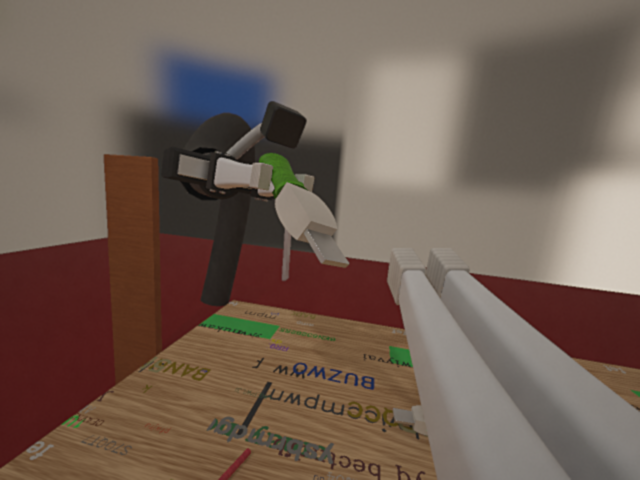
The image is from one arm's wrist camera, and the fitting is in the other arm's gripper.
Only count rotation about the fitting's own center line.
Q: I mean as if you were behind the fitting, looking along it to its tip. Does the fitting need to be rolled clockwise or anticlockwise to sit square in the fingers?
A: Clockwise
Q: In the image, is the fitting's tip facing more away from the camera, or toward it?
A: Toward
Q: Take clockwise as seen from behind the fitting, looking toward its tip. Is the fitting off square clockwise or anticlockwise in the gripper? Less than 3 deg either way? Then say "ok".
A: Anticlockwise
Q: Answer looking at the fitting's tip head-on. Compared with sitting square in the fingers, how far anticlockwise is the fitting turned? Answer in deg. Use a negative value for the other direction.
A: -9
